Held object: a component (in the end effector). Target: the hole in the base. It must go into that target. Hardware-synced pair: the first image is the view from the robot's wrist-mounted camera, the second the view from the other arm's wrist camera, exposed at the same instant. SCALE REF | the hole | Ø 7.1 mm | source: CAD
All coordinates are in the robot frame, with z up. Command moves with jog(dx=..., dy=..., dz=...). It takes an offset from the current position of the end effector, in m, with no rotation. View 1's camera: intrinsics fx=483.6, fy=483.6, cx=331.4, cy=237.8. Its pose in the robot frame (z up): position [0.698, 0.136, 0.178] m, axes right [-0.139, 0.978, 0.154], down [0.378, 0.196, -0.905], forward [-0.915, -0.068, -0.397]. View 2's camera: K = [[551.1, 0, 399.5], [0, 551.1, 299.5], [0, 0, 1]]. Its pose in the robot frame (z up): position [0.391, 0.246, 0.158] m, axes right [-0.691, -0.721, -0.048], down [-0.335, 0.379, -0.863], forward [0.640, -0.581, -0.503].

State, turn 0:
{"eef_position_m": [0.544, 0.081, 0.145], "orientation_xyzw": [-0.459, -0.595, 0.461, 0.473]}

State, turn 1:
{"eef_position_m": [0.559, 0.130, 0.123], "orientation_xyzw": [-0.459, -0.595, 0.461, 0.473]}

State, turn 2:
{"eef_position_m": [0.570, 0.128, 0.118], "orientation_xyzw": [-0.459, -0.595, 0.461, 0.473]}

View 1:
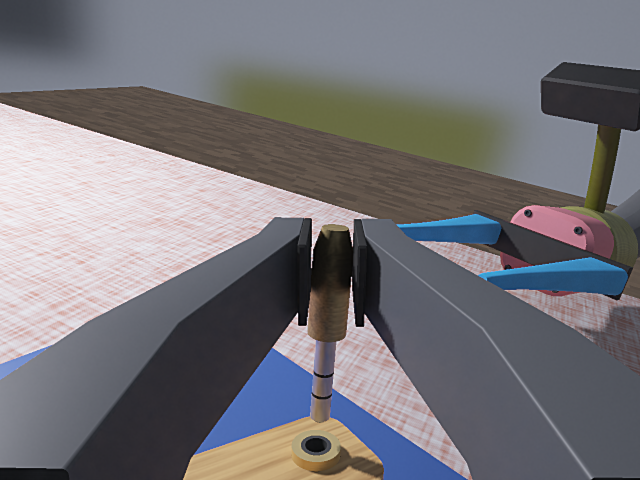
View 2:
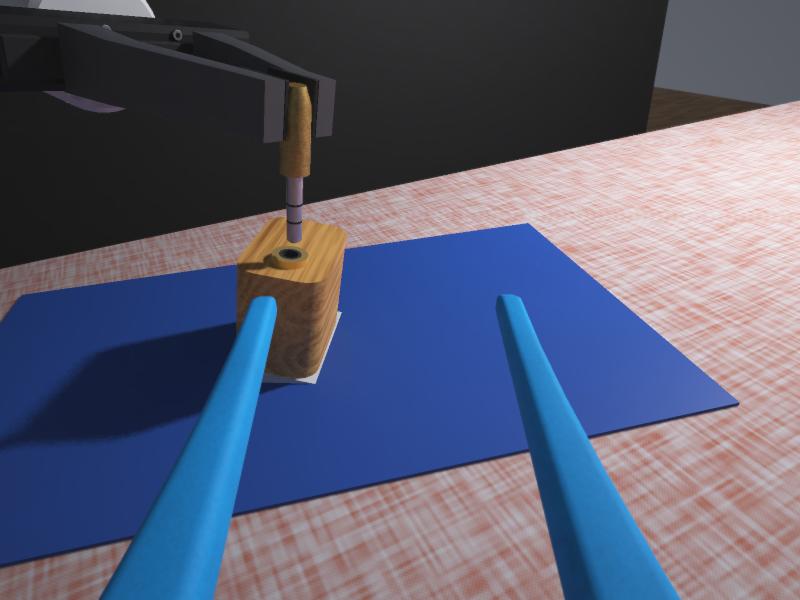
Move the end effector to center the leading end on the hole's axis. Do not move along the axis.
jog(dx=0.003, dy=0.000, dz=0.000)

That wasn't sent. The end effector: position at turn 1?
[0.559, 0.130, 0.123]
